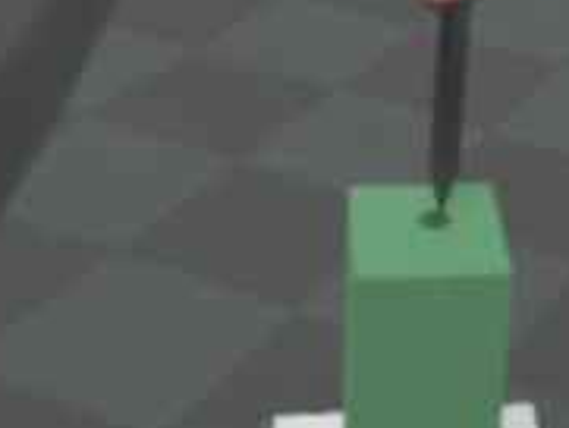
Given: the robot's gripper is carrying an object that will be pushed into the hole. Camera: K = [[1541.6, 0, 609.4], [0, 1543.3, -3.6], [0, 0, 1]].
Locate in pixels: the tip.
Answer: [440, 212]
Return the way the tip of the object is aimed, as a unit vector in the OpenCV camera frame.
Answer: [-0.10, 0.95, 0.31]
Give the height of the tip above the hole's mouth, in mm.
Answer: 0.3
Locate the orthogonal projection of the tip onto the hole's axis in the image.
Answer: [435, 218]
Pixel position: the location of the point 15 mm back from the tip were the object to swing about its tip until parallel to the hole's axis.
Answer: [445, 118]
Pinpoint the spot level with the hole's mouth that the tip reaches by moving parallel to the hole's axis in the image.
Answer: [440, 214]
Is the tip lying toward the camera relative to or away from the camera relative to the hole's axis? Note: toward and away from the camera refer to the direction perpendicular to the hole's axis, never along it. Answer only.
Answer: Away
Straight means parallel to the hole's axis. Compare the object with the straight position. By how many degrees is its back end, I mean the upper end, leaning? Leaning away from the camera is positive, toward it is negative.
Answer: +5°
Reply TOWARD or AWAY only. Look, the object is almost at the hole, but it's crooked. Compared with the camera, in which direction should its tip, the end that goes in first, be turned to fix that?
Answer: AWAY
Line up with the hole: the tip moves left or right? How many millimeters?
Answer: 0.7 mm left
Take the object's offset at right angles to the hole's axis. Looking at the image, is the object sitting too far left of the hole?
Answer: No
